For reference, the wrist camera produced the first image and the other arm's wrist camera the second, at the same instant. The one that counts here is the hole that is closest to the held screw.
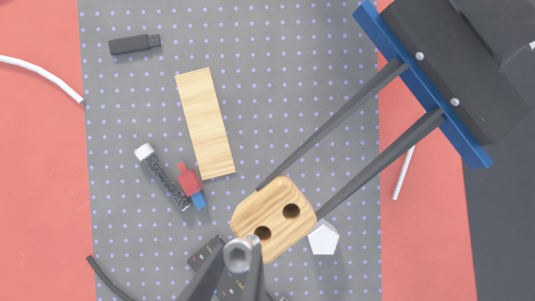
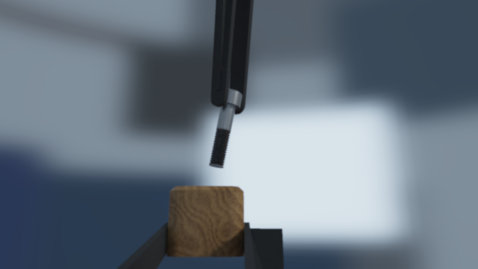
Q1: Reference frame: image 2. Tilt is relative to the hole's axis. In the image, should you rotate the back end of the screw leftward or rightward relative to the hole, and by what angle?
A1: Leftward, 10.3°
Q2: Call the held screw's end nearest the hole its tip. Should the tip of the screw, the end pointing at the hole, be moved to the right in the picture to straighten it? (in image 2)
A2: Yes
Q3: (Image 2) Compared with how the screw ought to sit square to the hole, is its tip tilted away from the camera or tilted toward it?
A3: Away from the camera
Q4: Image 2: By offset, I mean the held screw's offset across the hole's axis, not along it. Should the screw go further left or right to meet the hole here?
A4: left
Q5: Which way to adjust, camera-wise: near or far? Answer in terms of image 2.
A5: Near.
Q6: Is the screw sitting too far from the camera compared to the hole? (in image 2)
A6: Yes
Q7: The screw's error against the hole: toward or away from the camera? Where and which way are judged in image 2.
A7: Away
